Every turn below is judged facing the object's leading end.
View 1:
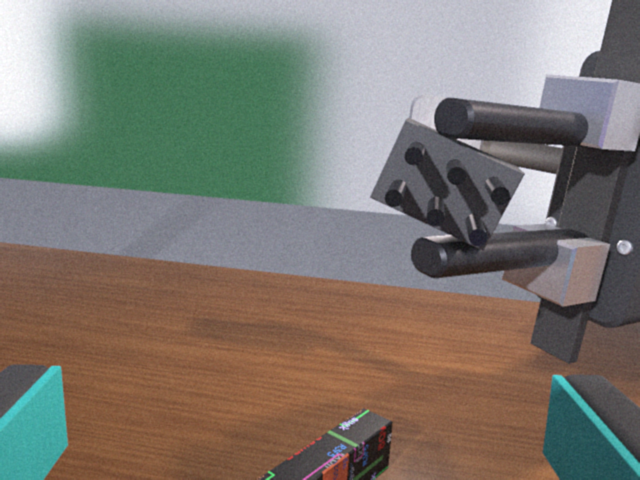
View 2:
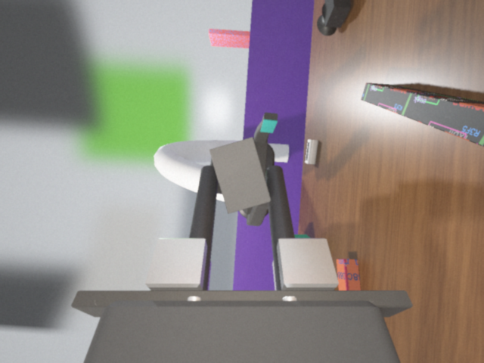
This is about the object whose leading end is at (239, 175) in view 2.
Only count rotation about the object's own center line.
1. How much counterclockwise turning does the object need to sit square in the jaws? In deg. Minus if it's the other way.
16
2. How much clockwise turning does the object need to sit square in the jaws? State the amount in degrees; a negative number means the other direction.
-16
